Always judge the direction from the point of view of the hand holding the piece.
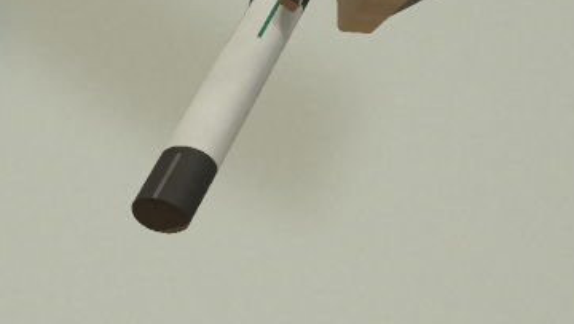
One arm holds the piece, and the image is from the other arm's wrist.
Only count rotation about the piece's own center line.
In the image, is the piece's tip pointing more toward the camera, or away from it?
Toward
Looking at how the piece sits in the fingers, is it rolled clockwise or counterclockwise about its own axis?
Counterclockwise
